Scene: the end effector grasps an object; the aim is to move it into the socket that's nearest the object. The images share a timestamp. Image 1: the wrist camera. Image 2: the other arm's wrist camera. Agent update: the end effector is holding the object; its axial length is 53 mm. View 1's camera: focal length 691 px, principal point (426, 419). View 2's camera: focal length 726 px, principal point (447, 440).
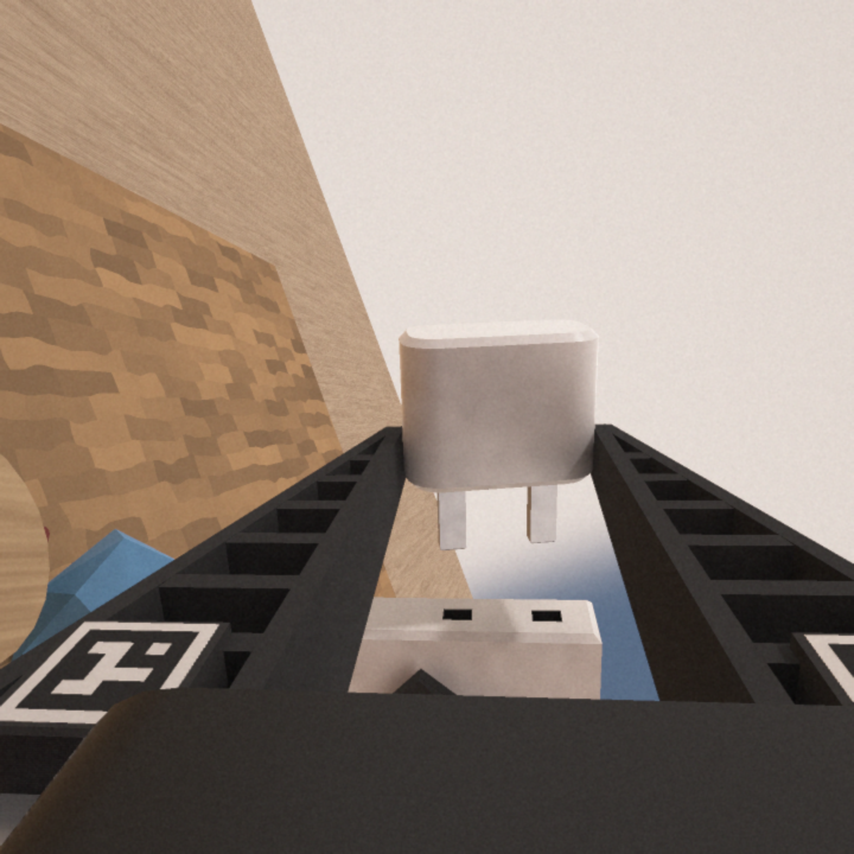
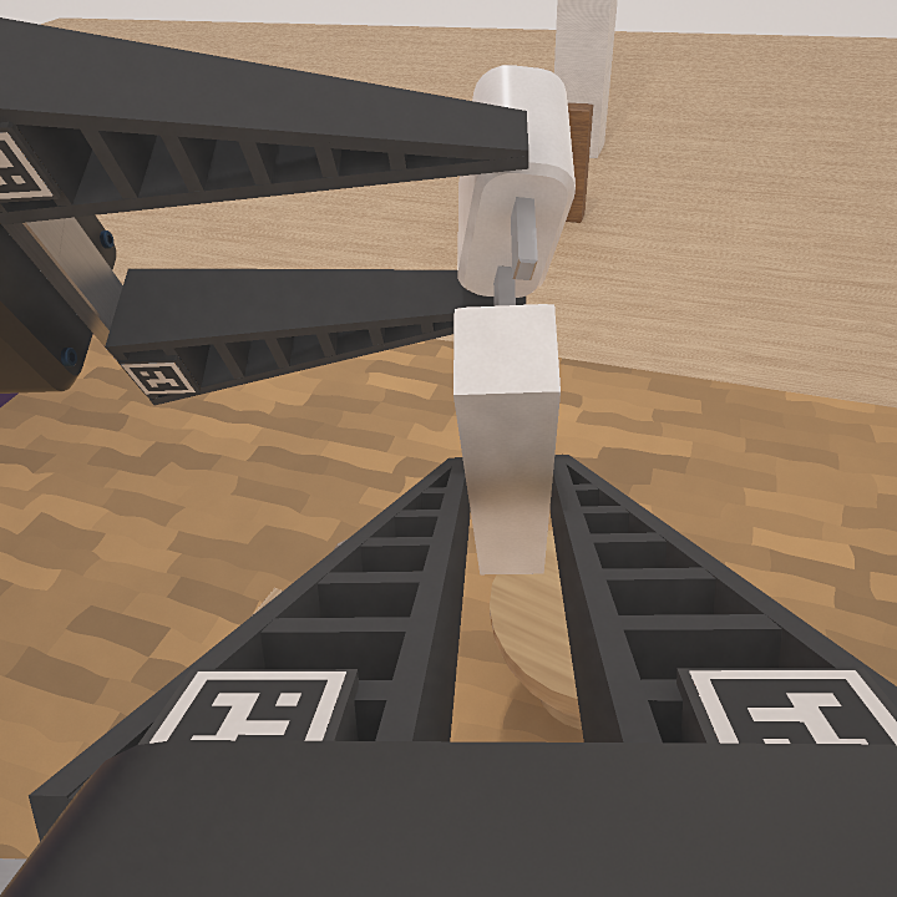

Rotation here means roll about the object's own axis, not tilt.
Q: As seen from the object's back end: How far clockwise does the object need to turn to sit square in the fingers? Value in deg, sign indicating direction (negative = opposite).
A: 12
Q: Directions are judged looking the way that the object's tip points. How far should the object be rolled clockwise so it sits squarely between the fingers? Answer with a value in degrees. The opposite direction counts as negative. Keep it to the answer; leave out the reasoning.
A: 12
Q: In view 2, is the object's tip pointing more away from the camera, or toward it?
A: toward
